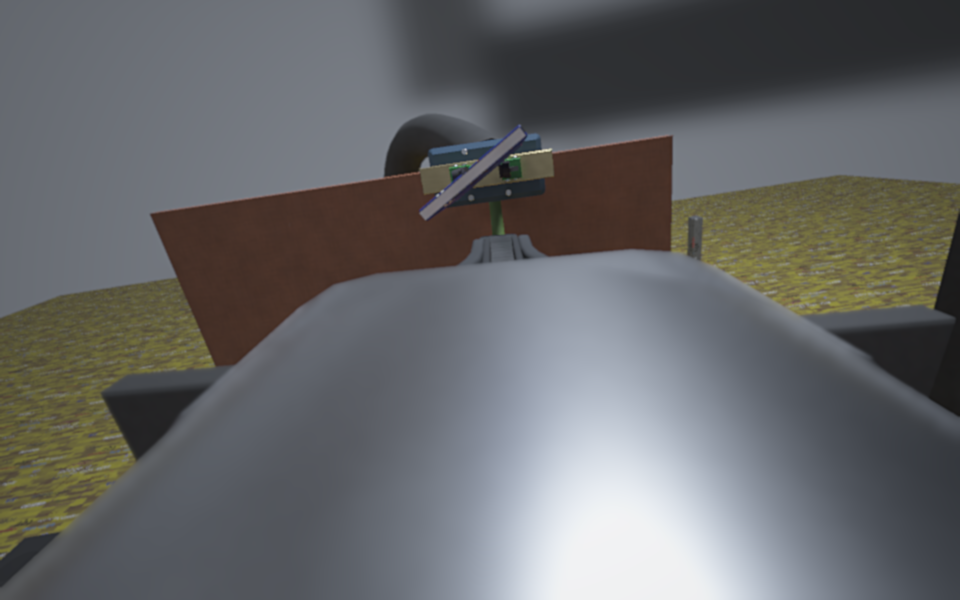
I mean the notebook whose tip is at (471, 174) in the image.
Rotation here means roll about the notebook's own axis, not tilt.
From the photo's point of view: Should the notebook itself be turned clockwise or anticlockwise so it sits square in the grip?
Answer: Clockwise

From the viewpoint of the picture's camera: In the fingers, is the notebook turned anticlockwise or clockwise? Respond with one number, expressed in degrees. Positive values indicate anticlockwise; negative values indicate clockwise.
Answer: 31

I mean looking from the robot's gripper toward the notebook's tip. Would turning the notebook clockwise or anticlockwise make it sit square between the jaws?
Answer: Anticlockwise

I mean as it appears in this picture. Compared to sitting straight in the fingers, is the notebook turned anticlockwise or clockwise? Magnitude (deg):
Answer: Anticlockwise, 31°
